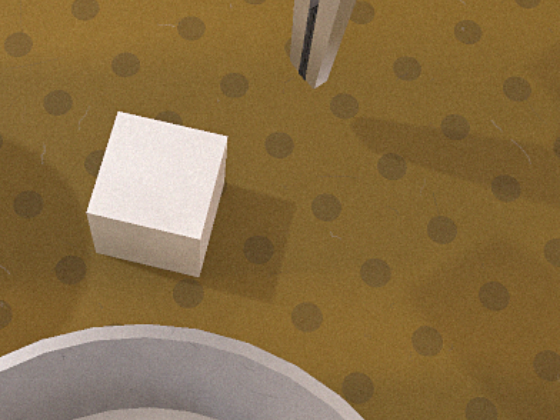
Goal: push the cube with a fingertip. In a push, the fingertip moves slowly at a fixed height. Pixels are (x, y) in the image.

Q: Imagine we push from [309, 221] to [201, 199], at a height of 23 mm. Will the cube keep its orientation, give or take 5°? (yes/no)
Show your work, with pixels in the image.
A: In the image, it goes mostly left.
The center of mass is at [159, 196]. Projected to the push's height, it's at [159, 187].
The push's line passes through the center of mass.
Pushing left, through the center of mass, slides it with almost no turn.
Answer: yes
